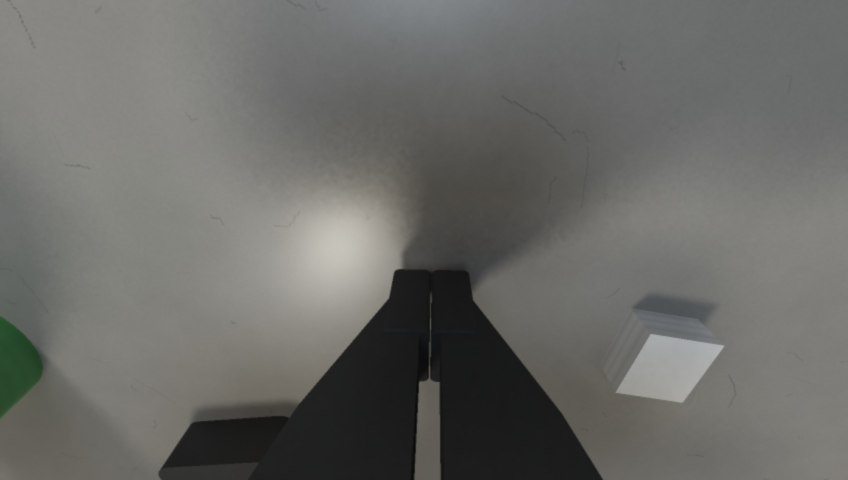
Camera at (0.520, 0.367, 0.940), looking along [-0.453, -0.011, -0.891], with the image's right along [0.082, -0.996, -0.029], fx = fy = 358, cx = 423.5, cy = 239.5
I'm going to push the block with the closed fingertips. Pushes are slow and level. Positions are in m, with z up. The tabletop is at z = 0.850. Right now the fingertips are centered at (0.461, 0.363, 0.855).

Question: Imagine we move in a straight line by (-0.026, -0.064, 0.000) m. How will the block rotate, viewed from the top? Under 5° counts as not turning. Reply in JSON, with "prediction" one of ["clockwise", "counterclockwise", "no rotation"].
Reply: {"prediction": "counterclockwise"}
